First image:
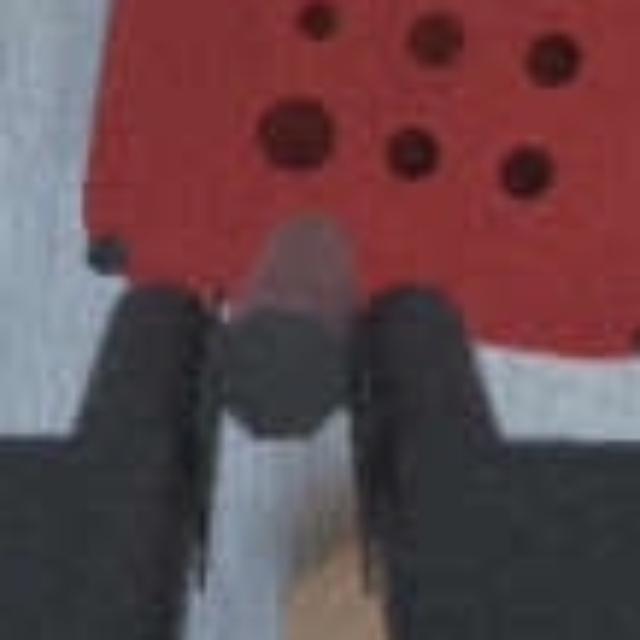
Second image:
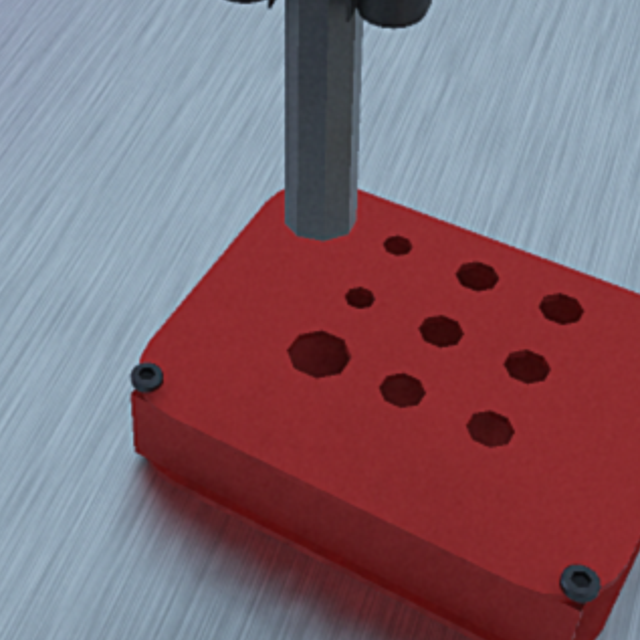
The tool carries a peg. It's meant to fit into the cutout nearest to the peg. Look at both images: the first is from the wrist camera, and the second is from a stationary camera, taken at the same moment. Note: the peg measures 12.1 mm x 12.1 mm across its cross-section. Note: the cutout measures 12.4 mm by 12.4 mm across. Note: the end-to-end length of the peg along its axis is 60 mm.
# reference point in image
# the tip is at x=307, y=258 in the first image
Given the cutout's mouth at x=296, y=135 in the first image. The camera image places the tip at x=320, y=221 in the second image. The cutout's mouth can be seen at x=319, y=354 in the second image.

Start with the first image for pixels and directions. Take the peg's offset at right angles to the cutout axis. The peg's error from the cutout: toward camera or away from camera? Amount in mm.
Away from camera, 5.5 mm.

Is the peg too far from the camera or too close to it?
Too far from the camera, by 5.5 mm.

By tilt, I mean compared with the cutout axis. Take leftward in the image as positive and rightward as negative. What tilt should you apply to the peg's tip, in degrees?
4°

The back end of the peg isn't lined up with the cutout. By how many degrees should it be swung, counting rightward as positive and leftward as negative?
+4°

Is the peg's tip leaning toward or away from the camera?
It's leaning away from the camera.

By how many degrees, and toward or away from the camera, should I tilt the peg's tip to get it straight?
10 degrees, toward the camera.

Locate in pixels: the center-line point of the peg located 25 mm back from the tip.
x=298, y=297

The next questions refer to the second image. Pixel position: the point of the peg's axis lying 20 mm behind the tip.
x=322, y=126

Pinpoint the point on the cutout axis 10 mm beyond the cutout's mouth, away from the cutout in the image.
x=321, y=321

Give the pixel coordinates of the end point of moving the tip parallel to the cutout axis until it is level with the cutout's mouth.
x=309, y=373

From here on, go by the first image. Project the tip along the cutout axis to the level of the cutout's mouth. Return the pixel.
x=294, y=169
